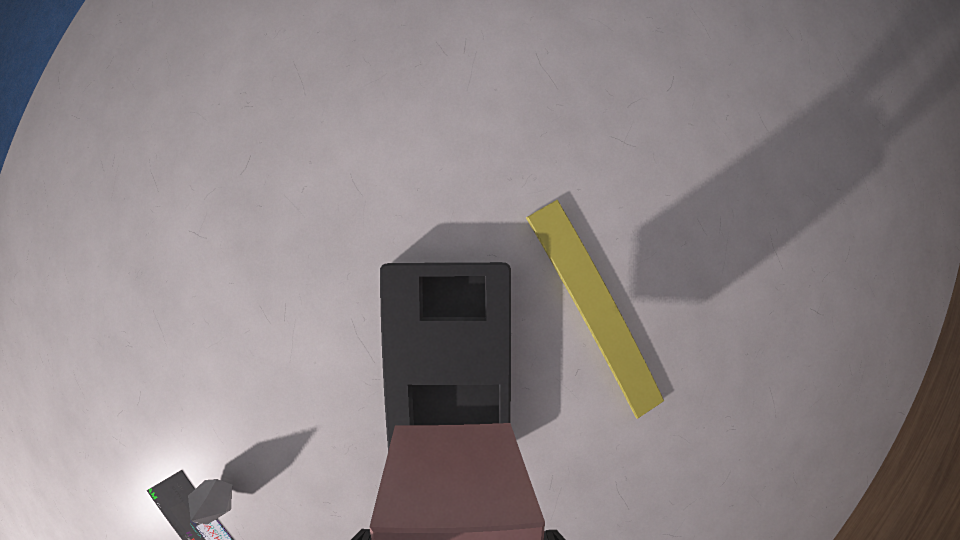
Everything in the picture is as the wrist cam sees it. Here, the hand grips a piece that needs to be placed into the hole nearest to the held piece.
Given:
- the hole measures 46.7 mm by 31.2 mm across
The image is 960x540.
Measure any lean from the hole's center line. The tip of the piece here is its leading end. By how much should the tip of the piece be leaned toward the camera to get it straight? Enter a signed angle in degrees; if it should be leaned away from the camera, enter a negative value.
-3°
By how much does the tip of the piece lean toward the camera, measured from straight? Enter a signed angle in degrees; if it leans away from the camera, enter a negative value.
3°
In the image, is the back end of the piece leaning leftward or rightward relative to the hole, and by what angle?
Rightward, 4°
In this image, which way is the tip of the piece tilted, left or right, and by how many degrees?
Left, 4 degrees
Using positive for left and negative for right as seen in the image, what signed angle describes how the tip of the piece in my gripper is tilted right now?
4°
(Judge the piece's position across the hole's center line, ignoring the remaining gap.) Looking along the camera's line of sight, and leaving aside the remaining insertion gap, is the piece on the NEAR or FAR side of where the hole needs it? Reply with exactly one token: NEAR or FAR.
FAR
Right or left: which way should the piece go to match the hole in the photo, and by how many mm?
Left, 1.6 mm
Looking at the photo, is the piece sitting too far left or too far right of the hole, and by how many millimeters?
Too far right, 1.6 mm
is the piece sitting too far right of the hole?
yes
